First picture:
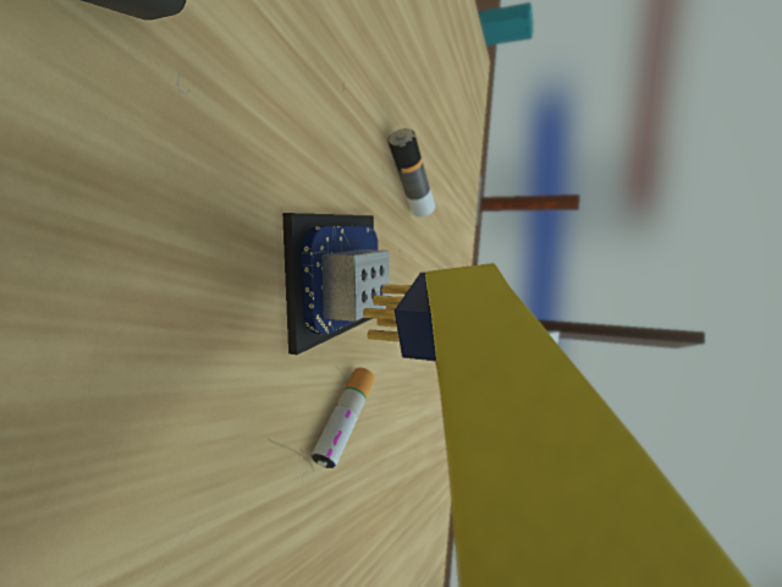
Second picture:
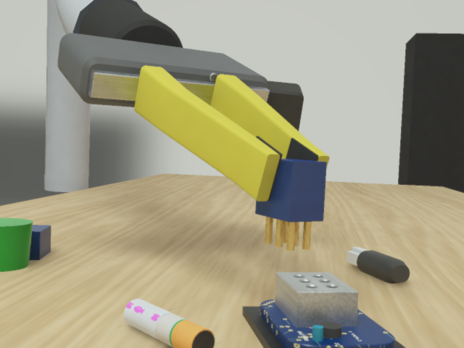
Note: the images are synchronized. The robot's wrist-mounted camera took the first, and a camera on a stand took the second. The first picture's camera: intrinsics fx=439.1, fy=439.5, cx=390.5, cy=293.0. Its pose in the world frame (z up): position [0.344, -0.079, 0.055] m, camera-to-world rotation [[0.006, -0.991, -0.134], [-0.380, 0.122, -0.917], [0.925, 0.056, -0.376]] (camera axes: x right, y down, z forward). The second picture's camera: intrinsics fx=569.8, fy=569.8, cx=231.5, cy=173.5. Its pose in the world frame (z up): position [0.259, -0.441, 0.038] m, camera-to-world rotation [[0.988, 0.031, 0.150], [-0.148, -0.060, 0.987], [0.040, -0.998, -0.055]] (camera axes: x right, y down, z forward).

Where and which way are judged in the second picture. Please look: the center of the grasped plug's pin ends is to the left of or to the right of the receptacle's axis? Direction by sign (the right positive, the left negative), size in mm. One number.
-12
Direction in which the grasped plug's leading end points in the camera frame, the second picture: [-0.05, 1.00, 0.05]
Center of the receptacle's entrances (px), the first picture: (373, 283)
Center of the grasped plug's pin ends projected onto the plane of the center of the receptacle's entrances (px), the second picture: (285, 269)
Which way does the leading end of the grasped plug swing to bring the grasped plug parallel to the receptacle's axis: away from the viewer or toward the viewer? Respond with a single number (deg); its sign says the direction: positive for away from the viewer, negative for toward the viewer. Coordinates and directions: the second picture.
0.4
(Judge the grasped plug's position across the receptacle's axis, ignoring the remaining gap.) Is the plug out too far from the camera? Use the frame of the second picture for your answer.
Yes
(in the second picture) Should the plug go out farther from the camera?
No
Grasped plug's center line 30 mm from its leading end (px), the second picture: (290, 174)
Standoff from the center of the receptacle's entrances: 10 mm
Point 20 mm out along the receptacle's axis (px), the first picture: (424, 285)
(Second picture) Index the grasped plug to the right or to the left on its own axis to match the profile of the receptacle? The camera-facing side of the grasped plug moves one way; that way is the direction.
Left
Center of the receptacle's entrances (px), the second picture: (314, 281)
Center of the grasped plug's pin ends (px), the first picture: (376, 310)
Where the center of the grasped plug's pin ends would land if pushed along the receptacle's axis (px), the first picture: (350, 308)
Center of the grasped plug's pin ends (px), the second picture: (286, 246)
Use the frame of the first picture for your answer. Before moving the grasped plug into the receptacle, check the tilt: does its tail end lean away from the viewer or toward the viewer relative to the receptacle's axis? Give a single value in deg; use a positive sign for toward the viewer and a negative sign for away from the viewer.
0.3
